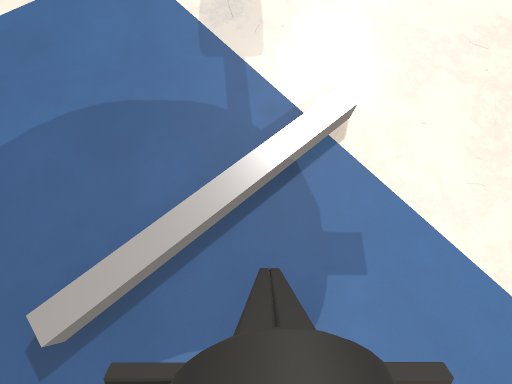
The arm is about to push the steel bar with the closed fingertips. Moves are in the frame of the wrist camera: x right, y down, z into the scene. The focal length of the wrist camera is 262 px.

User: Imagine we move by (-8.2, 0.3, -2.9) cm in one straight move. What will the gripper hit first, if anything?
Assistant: Nothing
